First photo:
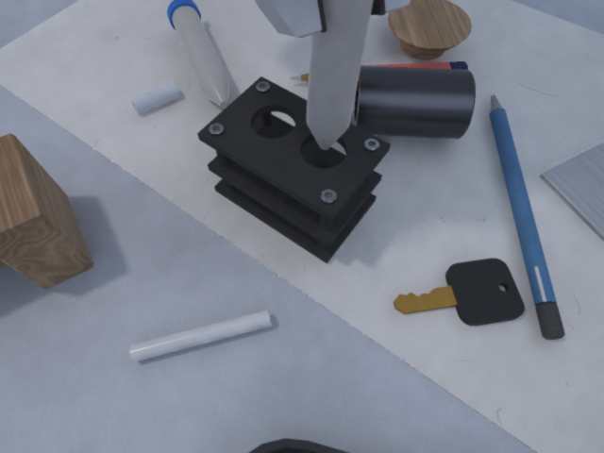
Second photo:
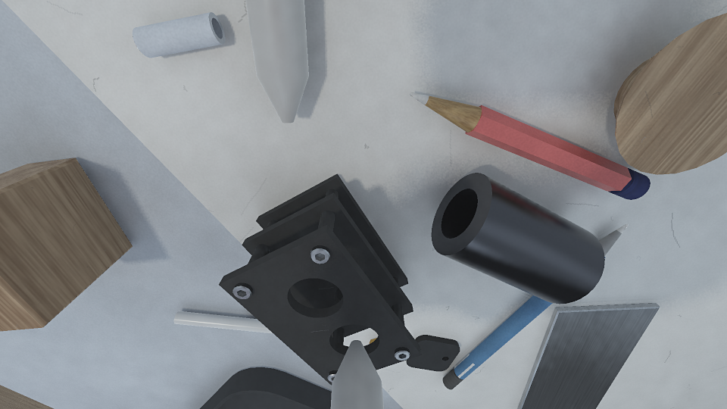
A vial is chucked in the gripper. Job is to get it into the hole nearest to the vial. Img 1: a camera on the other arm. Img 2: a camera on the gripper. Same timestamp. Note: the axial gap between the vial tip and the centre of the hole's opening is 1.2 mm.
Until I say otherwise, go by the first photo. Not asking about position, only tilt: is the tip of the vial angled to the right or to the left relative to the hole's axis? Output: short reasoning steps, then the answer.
Tip at (324, 146)
50 mm back along its center line: (339, 29)
If it were straight, that would be at (332, 29)
The difference has a component of 6.8 px to the right
At about 3.54 px/mm, that's 6.8 / 3.54 = 1.9 mm
Its rear end leans asin(1.9 / 50) = 2° that way, so its tip points to the left
Answer: left
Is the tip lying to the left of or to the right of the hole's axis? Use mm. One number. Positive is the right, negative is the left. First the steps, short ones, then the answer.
Tip at (324, 146), hole at (323, 149)
Gap along the axis ≈ 1.2 mm
Pushed straight in, it lands at (324, 148)
Its miss has a component of 0.8 px to the right
Scale that way ≈ 2.58 px/mm
Offset = 0.8 / 2.58 = 0.3 mm
Answer: +0.3
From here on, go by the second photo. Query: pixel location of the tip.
(356, 343)
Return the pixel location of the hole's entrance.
(354, 341)
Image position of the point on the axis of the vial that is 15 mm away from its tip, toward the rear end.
(356, 387)
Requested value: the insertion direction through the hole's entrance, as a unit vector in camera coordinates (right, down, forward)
[0.00, -0.50, 0.87]
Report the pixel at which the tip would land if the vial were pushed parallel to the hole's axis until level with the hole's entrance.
(356, 340)
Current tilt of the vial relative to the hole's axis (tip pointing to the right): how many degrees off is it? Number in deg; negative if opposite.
-2
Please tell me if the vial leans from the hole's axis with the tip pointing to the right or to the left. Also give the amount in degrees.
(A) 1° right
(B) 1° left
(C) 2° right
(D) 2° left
D
